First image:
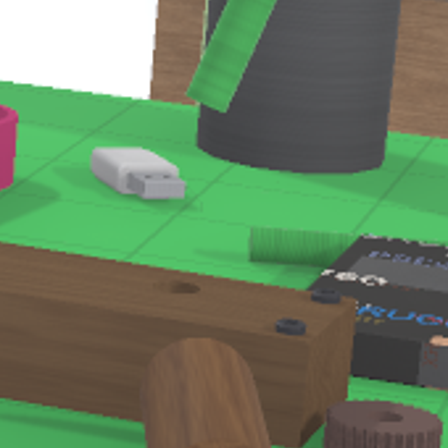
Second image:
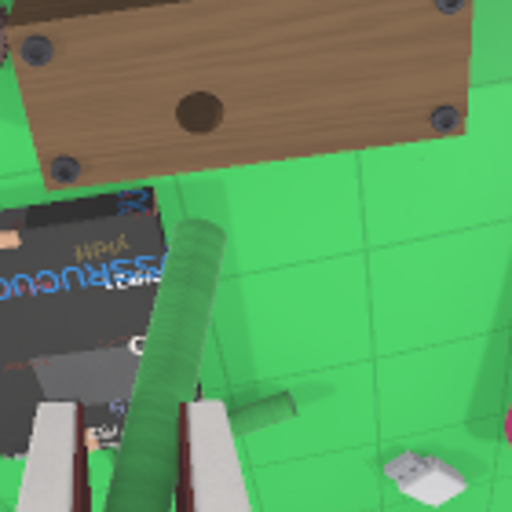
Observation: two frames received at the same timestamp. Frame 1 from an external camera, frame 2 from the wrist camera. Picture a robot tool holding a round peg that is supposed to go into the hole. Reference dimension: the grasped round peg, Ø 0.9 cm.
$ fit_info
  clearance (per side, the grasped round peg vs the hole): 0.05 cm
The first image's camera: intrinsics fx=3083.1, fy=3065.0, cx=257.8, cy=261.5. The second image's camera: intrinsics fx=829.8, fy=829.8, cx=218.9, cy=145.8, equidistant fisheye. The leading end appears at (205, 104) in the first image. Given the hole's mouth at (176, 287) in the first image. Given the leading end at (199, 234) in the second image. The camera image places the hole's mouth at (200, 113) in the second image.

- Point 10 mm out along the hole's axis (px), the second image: (203, 139)

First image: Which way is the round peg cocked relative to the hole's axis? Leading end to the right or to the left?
Left

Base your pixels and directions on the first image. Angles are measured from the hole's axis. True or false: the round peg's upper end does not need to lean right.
true

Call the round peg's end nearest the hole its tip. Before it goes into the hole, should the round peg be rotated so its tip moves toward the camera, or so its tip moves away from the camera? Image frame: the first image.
It should be rotated so its tip moves away from the camera.

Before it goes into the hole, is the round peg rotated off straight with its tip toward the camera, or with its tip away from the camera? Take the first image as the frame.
It's rotated with its tip toward the camera.
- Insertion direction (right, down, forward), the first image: [-0.09, 0.97, 0.24]
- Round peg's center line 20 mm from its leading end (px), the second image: (175, 339)
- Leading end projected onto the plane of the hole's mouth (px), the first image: (188, 290)
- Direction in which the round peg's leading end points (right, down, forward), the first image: [-0.41, 0.91, 0.07]

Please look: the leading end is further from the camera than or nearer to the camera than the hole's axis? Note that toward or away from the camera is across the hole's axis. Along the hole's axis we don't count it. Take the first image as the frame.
Nearer
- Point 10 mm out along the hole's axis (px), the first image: (181, 241)
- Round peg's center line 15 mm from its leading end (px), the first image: (235, 37)
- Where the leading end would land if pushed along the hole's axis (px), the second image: (186, 112)

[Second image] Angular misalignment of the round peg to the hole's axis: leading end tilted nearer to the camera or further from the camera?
Nearer
